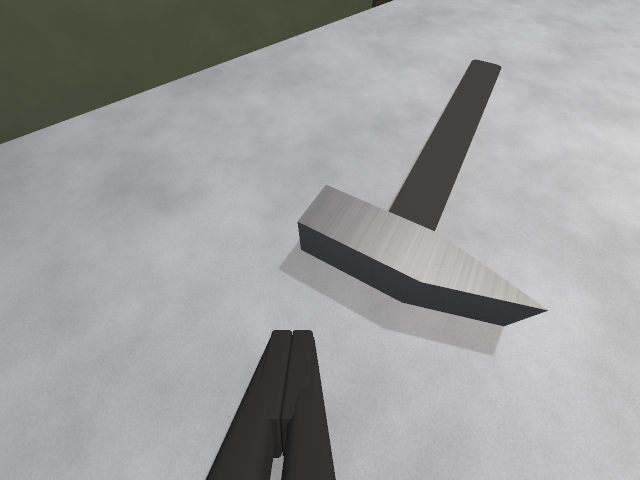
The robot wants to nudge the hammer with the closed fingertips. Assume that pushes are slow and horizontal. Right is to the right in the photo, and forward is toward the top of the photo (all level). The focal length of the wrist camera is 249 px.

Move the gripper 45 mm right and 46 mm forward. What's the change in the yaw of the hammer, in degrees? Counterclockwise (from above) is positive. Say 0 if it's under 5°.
0
